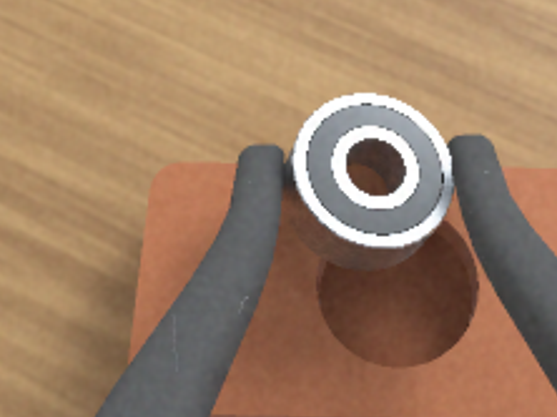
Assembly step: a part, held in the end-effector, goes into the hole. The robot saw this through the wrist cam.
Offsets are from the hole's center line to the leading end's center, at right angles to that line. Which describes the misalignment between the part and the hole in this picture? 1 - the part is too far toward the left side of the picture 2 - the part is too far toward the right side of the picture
1
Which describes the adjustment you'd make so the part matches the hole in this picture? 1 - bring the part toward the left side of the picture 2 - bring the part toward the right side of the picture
2
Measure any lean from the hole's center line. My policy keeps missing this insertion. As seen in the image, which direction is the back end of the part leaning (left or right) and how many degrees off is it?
Right, 15 degrees
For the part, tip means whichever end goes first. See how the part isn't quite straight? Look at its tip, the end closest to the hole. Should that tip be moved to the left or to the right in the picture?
Right
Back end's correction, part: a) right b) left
b
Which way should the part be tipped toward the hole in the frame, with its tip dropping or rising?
rising
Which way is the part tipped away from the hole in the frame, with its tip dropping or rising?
dropping
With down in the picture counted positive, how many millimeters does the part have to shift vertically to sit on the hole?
14 mm
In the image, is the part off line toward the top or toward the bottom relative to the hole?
Toward the top
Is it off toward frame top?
Yes
